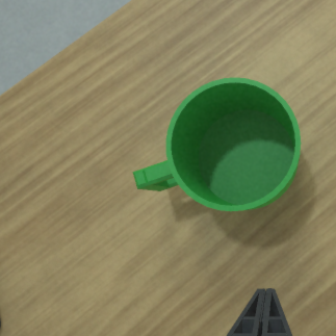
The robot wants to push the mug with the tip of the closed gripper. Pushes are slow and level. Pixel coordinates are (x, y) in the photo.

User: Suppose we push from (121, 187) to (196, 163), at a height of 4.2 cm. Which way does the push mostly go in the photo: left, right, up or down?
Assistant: right

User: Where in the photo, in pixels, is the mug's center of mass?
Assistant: (234, 154)

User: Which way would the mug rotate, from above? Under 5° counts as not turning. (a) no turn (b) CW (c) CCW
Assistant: a
